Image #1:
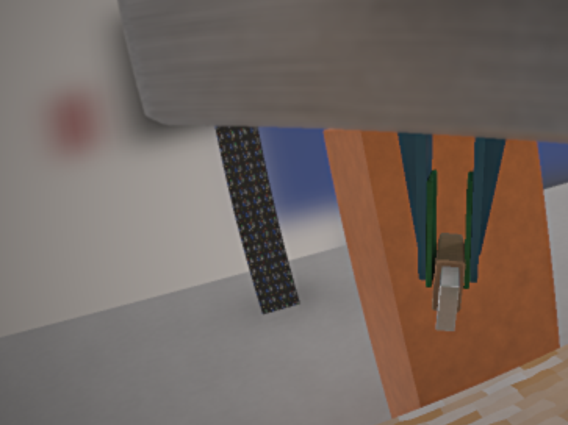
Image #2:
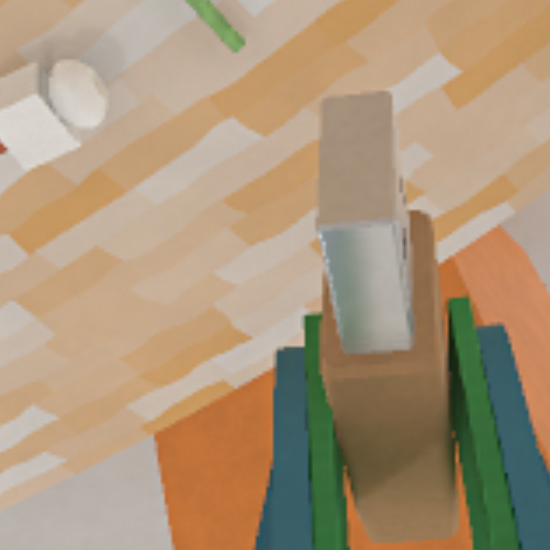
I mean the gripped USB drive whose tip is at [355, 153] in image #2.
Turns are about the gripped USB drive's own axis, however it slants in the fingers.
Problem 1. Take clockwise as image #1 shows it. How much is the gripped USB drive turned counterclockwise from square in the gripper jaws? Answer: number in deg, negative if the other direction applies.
-4

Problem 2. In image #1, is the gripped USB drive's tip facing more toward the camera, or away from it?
Toward

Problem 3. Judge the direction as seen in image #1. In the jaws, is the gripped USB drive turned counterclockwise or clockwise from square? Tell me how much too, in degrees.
Clockwise, 4°
